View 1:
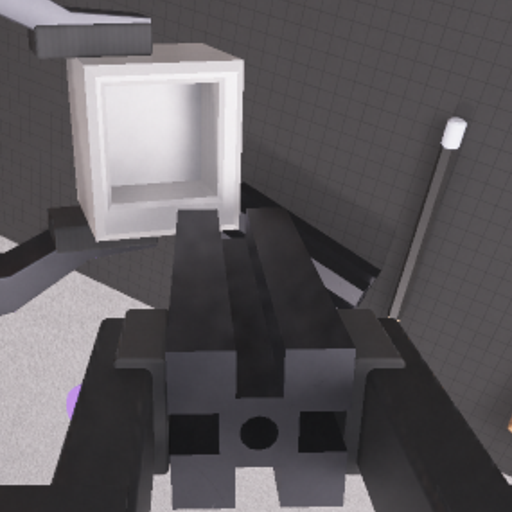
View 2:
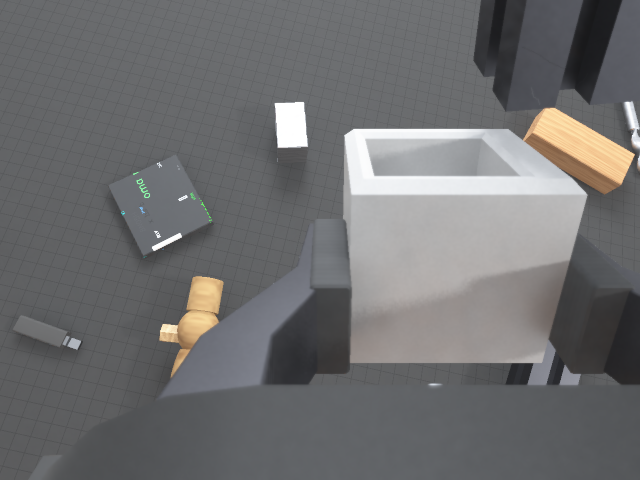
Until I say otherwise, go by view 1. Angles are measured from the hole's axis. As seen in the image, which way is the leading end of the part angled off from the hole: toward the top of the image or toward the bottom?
bottom
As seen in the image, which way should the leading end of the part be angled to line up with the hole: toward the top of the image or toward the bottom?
top
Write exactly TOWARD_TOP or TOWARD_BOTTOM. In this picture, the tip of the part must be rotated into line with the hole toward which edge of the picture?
TOWARD_TOP
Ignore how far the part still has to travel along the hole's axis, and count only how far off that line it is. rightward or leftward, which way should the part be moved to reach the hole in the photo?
leftward
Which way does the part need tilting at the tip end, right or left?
Left
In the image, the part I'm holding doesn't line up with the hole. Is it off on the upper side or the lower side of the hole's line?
lower
